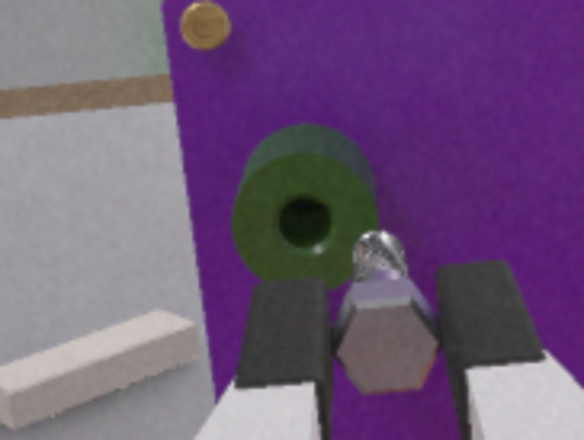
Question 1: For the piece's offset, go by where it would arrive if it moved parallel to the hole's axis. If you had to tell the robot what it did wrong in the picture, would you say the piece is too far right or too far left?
I'd say it's too far right.

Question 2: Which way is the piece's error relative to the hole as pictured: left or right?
Right

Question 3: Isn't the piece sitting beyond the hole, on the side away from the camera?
Yes

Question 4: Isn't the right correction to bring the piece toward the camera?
Yes
